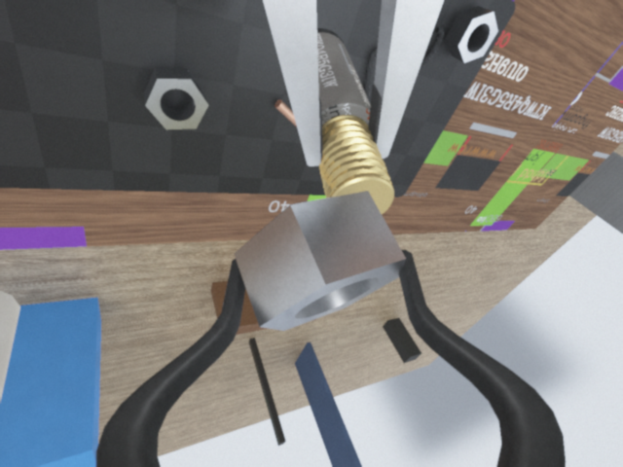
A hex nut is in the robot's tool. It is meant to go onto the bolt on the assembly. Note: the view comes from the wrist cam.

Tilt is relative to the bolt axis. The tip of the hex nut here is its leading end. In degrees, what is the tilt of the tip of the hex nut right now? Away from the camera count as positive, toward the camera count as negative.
-16°

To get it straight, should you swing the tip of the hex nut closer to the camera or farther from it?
farther

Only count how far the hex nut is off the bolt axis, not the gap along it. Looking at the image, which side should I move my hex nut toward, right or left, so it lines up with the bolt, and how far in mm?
Right, 18.6 mm

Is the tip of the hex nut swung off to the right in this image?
No.

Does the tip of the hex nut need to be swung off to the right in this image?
Yes.

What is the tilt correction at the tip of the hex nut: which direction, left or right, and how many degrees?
Right, 12°

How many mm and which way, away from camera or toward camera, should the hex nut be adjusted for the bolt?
11.0 mm away from the camera.

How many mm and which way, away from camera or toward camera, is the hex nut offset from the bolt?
11.0 mm toward the camera.

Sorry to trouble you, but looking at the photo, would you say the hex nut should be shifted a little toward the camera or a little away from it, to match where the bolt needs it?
away
